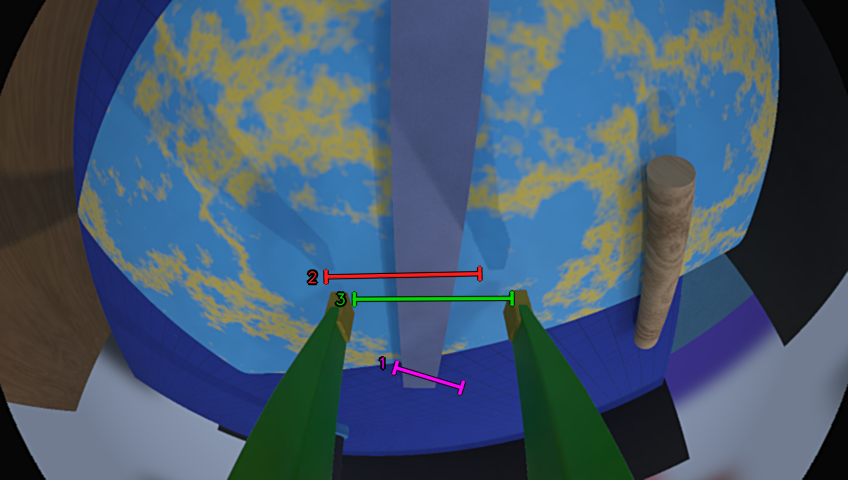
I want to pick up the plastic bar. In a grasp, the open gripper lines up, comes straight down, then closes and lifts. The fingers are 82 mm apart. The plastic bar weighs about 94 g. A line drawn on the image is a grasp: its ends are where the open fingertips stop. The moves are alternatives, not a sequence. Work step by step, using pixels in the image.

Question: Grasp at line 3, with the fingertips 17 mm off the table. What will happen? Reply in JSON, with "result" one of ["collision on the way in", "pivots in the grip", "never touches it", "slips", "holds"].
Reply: Open fingertips: (354, 299) and (512, 298)
Way in: clear.
Between the pads: nothing. They close 3 mm short of it.
Answer: {"result": "never touches it"}

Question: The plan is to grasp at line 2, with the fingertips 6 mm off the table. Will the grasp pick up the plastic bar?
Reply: Open fingertips: (326, 276) and (479, 273)
Way in: clear.
The fingers overlap it by 7 mm from their tips.
Width at the pads: 28 mm
Once gripped, the pads press on it head-on.
Weight: about 94 g
Center of mass: (424, 289), 11 mm horizontally from the middle of where it's gripped
The pads can hold that.
Answer: Yes
